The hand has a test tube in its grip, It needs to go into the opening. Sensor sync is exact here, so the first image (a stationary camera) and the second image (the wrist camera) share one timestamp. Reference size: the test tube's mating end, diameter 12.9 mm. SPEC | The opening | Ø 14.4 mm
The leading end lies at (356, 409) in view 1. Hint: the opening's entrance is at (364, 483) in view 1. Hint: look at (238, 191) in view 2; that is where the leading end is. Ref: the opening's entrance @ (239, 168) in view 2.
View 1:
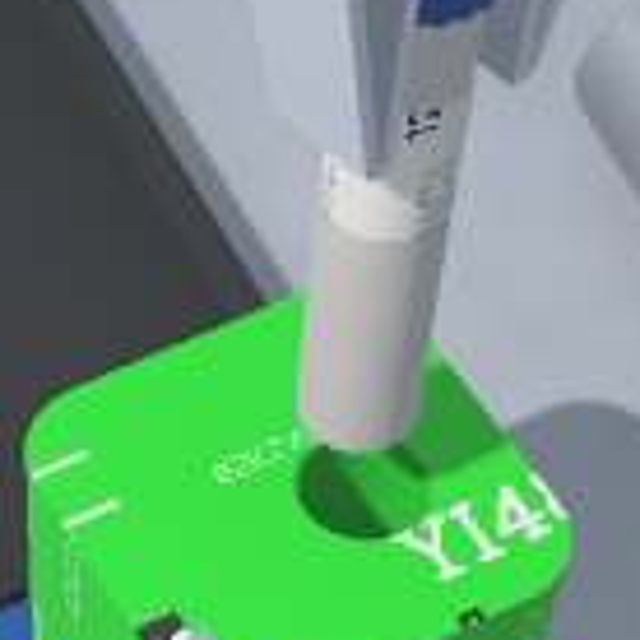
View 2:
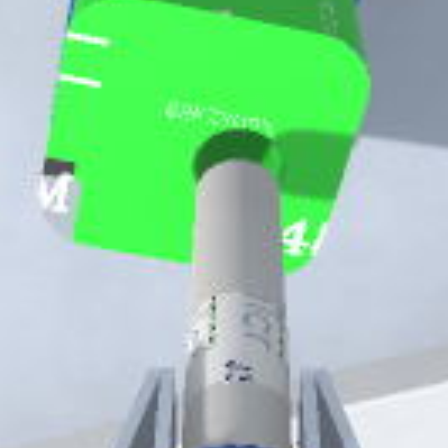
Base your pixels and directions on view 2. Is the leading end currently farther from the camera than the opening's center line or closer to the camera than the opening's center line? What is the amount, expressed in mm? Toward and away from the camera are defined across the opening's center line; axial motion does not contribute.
2.4 mm closer
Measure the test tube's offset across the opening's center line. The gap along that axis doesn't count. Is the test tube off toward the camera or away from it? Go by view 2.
toward
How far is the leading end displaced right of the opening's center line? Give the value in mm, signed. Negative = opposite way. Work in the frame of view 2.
-0.1
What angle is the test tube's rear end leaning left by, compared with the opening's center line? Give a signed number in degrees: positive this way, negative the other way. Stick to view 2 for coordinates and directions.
0
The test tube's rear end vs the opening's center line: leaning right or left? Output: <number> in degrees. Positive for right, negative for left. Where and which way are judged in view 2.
0
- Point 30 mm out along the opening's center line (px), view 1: (391, 296)
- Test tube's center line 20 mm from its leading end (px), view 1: (373, 281)
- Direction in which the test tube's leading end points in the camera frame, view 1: [0.01, 0.54, 0.84]
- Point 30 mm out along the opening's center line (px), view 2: (238, 283)
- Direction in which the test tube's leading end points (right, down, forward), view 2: [0.01, -0.51, 0.86]
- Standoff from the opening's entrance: 10.3 mm
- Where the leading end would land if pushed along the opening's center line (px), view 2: (238, 155)
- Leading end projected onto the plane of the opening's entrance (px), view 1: (348, 470)
